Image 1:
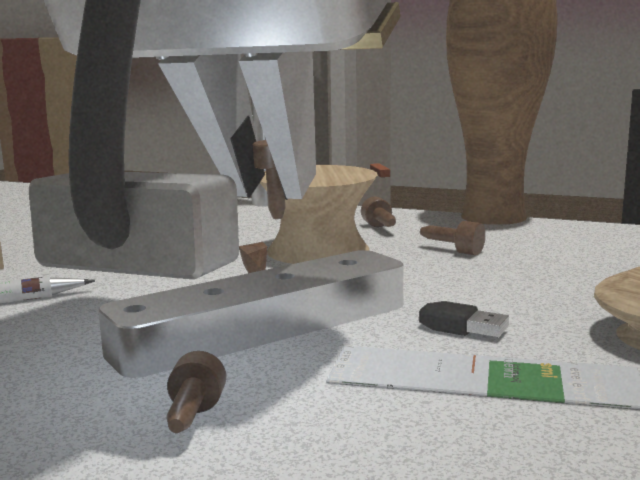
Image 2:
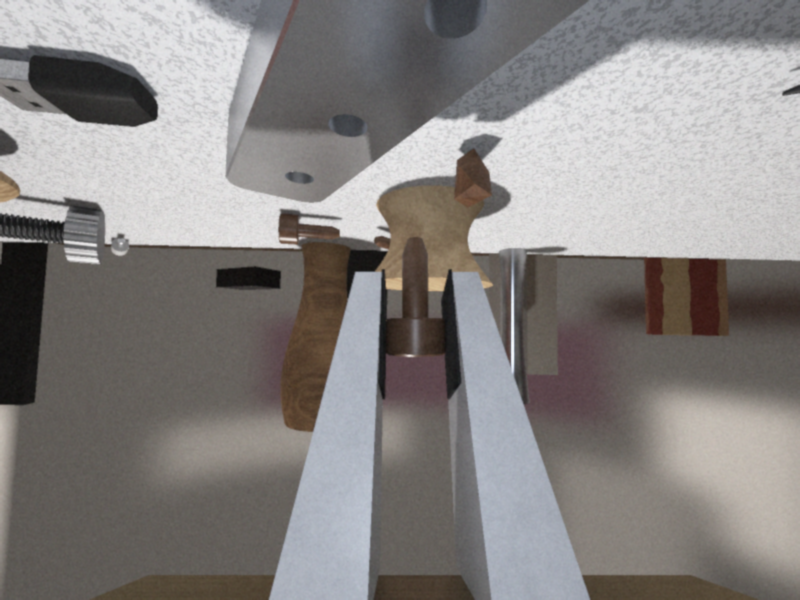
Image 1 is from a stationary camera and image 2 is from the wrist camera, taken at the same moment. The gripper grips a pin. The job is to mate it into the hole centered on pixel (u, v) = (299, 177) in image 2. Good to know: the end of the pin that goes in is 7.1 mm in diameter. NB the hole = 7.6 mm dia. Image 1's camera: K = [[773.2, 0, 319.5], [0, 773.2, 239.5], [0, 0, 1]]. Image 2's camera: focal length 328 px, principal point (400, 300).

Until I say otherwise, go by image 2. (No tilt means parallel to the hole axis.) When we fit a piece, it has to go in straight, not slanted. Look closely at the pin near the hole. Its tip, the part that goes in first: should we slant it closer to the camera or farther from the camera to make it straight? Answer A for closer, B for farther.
A
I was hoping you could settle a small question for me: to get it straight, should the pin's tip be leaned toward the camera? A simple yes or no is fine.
Yes
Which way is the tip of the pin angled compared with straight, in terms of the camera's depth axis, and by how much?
Away from the camera, 2°
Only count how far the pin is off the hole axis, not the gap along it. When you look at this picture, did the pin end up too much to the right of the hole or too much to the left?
right
